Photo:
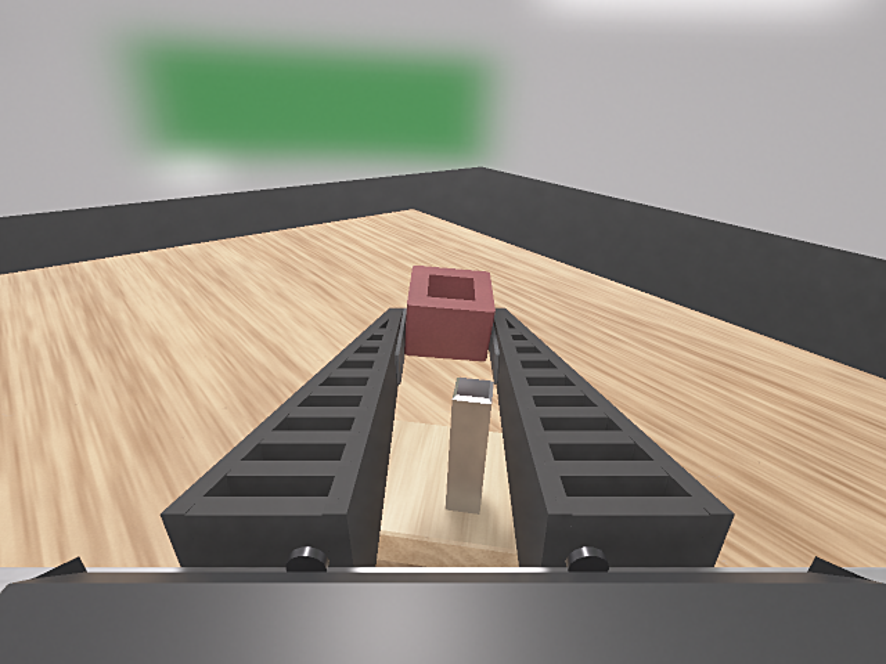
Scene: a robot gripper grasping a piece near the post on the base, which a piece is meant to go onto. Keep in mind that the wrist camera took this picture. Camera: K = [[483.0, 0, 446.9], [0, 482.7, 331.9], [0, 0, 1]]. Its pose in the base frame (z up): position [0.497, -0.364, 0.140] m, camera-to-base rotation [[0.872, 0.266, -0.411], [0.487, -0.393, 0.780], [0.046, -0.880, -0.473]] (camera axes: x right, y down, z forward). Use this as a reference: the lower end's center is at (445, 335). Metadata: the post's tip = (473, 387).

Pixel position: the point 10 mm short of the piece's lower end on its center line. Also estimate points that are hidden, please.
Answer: (449, 307)
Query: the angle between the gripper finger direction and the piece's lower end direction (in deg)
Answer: 84
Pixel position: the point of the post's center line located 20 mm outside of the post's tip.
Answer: (479, 326)
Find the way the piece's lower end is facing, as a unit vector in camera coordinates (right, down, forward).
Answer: [-0.09, 0.82, 0.56]
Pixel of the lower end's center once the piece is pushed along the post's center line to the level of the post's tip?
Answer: (444, 366)
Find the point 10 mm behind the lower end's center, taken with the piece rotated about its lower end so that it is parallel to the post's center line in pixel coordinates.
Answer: (447, 305)
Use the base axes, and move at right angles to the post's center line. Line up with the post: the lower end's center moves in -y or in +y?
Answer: -y
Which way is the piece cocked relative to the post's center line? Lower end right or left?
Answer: left
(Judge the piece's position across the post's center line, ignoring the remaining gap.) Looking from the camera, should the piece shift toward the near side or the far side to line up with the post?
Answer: Near side
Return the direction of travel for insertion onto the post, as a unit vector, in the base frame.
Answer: [0.00, 0.00, -1.00]
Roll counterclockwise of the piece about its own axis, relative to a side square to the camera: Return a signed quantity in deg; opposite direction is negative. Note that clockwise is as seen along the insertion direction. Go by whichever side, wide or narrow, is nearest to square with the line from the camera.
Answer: 3
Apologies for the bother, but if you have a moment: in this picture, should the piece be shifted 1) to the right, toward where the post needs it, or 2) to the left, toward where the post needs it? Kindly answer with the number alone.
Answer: 1
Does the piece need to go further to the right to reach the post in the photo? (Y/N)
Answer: Y
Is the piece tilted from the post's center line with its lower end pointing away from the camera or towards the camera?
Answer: away
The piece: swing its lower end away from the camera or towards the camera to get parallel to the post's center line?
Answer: towards
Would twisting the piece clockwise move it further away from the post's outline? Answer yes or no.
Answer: No
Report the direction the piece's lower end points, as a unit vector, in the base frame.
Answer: [-0.09, 0.07, -0.99]
